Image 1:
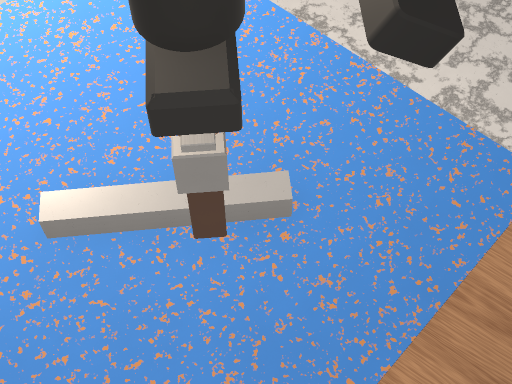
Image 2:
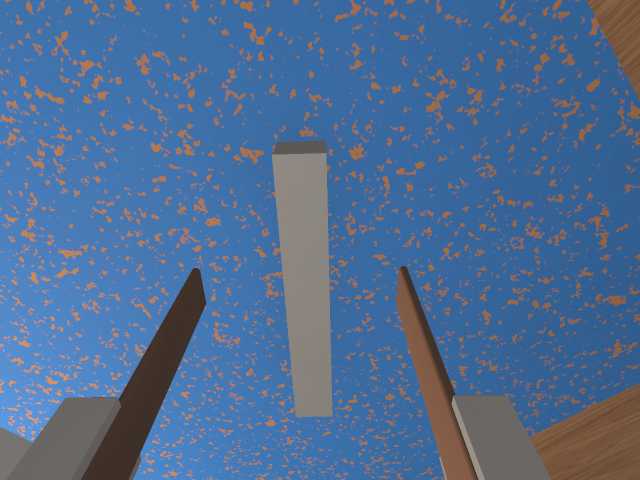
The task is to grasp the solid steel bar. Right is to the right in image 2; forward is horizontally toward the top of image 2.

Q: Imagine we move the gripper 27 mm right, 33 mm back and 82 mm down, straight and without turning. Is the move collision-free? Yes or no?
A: No

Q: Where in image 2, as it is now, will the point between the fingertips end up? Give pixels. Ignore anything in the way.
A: (348, 255)

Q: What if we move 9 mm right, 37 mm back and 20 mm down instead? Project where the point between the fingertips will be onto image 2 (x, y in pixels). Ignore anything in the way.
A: (320, 322)

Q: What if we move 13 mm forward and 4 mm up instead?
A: (299, 264)

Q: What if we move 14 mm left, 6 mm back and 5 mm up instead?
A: (267, 304)

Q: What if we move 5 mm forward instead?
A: (299, 276)
